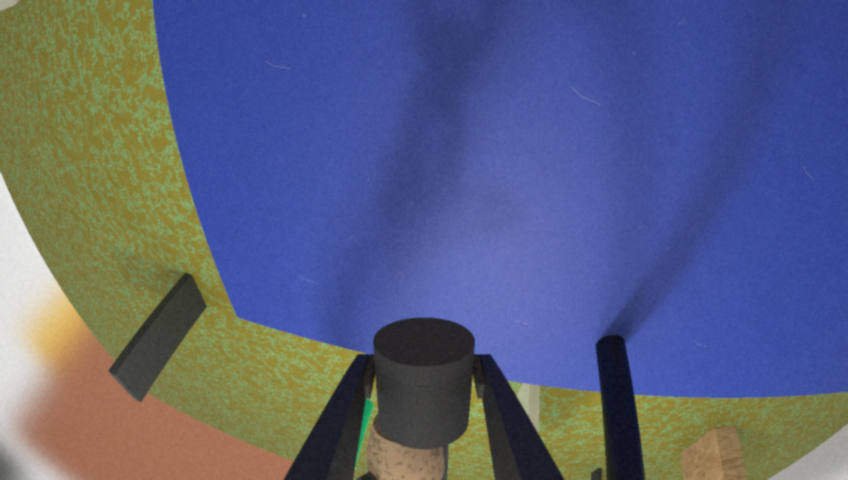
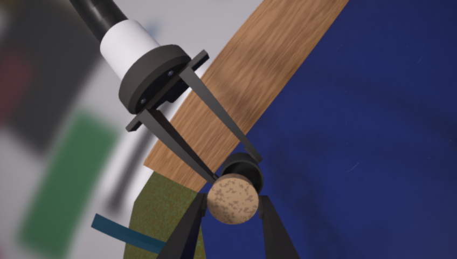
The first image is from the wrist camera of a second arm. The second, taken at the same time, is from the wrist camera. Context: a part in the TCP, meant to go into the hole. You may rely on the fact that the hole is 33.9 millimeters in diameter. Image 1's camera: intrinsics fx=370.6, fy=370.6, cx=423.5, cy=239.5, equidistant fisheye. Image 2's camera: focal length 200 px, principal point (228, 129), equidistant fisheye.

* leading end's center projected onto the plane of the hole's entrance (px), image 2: (233, 187)
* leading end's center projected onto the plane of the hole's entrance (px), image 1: (403, 418)
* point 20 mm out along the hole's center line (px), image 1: (423, 450)
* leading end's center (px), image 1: (403, 422)
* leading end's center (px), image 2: (233, 188)
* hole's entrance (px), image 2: (241, 181)
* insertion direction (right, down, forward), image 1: [0.00, -0.97, -0.23]
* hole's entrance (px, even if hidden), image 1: (423, 418)
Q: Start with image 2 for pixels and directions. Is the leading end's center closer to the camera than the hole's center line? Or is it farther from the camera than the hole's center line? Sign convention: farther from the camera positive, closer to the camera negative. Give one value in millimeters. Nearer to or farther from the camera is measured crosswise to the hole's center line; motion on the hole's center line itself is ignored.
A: 5.0
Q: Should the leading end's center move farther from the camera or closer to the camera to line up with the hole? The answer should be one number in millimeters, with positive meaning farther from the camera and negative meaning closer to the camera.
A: -5.0
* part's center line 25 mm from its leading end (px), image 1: (405, 461)
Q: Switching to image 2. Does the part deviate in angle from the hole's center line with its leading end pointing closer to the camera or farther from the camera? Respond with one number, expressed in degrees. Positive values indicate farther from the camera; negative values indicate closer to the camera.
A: 0
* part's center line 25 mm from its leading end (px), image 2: (232, 200)
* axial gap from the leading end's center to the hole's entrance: 1.9 mm
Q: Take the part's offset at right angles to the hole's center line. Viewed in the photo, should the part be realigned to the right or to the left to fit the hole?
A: Right
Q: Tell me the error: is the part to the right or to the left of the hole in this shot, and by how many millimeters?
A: To the left, 6.6 millimeters
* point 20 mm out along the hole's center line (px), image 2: (241, 190)
